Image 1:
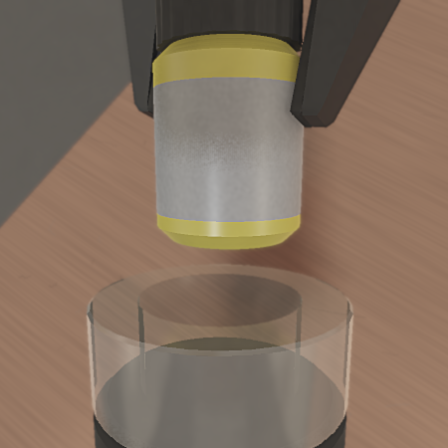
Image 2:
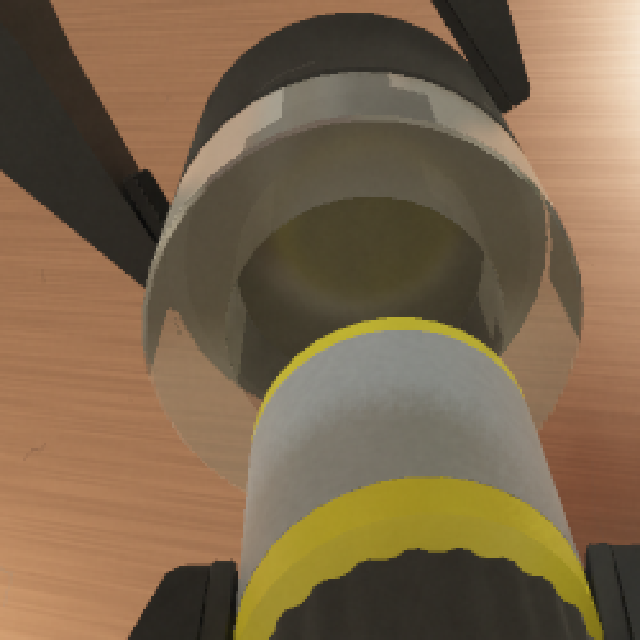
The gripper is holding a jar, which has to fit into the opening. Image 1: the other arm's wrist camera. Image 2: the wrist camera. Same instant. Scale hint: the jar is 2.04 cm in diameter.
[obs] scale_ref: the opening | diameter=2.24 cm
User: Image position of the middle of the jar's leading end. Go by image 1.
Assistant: (228, 237)
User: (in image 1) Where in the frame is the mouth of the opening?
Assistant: (220, 295)
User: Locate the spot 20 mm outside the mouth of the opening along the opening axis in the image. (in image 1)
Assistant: (220, 148)
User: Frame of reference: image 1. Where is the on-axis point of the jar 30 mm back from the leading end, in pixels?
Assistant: (229, 15)
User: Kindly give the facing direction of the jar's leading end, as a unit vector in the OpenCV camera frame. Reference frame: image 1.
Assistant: [0.00, 0.98, 0.19]
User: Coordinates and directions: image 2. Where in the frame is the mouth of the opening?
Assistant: (367, 328)
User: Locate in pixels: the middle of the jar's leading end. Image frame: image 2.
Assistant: (391, 430)
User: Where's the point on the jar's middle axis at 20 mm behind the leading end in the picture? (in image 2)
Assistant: (415, 629)
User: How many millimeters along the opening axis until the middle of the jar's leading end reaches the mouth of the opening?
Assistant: 7.3 mm
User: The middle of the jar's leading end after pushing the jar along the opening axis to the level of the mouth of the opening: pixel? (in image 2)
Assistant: (385, 378)
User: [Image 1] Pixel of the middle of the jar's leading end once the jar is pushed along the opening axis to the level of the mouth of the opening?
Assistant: (228, 285)
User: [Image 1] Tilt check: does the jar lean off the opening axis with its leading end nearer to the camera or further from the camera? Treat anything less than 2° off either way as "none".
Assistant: none
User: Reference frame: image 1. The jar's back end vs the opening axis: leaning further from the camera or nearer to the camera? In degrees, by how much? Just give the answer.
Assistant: 0°
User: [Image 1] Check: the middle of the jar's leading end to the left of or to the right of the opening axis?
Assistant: right
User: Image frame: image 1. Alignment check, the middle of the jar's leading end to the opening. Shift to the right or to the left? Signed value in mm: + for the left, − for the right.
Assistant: 1.2
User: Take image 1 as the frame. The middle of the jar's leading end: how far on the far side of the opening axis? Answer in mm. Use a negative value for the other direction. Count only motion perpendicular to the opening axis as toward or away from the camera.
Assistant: 4.6
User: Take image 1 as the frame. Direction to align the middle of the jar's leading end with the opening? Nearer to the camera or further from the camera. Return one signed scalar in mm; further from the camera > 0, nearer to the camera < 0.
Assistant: -4.6
